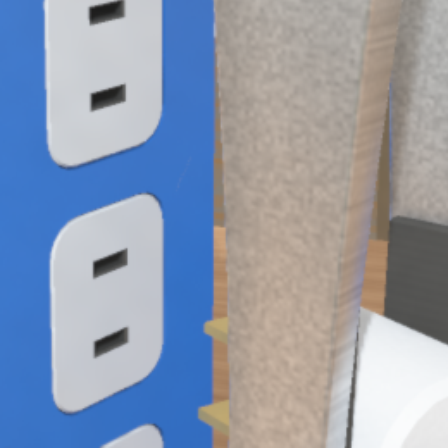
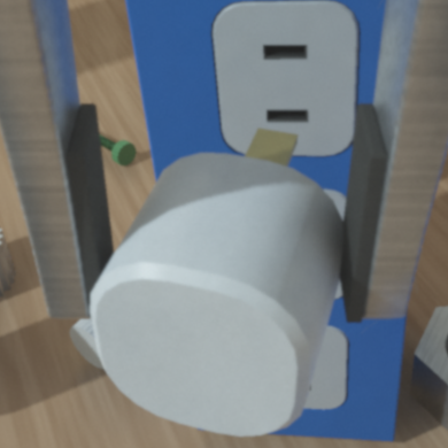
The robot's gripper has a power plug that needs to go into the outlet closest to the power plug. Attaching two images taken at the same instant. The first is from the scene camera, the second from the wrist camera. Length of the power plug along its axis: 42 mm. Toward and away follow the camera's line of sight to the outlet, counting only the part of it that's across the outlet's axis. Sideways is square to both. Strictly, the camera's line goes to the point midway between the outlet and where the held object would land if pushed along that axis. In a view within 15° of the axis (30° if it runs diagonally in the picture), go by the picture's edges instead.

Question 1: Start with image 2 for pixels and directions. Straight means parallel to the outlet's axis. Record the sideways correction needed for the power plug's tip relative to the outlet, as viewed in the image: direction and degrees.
Left, 9°
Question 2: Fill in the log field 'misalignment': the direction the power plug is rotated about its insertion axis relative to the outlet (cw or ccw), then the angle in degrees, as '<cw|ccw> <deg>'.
cw 4
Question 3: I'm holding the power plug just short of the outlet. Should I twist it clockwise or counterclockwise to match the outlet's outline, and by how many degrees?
Counterclockwise, 4 degrees.
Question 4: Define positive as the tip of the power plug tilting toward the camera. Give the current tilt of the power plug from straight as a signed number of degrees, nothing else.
2
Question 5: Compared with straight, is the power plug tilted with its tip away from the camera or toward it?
It's tilted with its tip toward the camera.
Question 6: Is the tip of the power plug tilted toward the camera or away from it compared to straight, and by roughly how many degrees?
Toward the camera, 2°
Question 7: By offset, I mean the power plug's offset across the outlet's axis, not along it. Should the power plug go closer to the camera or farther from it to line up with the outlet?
Closer
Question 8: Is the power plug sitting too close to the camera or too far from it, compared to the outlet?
Too far
